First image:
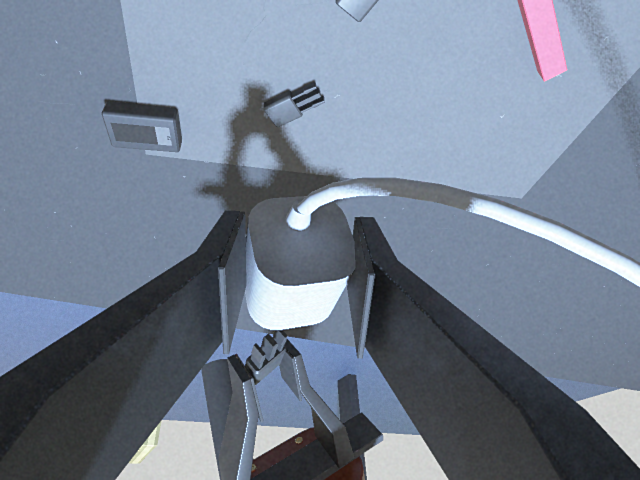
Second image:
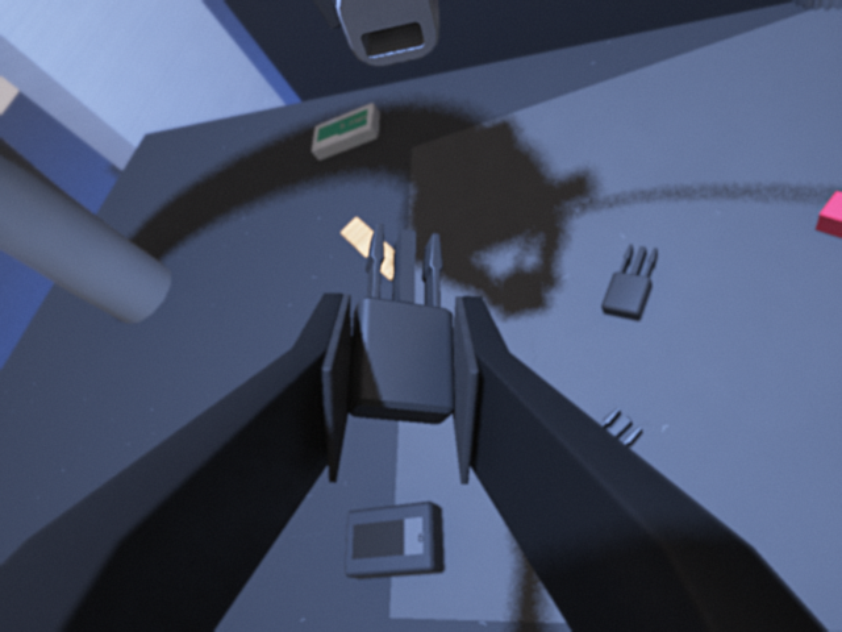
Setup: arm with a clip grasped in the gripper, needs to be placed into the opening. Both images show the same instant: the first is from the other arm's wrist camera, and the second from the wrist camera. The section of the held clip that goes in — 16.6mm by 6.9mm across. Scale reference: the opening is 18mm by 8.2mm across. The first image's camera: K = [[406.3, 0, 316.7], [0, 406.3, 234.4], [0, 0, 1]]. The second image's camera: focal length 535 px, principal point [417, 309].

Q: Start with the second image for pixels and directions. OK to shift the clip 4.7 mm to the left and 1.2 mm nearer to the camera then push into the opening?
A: Not yet. Twist the clip 30 degrees anticlockwise, as seen from its tail end. Then make that move, and push it straight in.

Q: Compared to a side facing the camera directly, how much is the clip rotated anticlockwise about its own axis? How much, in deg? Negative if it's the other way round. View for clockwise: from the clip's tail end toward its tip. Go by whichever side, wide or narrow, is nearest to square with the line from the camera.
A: -14

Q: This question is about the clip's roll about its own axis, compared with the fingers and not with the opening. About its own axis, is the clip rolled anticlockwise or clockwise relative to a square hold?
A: Clockwise
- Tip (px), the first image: [270, 340]
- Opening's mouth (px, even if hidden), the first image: [283, 273]
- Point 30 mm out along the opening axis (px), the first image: [272, 311]
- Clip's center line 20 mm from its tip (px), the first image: [266, 354]
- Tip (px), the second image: [404, 237]
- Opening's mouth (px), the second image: [392, 40]
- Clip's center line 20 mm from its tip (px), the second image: [402, 313]
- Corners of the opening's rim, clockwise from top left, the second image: [359, 34], [419, 20], [426, 46], [368, 59]
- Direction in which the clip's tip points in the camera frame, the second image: [0.01, -0.88, 0.48]
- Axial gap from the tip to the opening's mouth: 69.3 mm
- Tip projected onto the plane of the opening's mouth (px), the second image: [408, 45]
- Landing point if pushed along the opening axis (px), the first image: [294, 264]
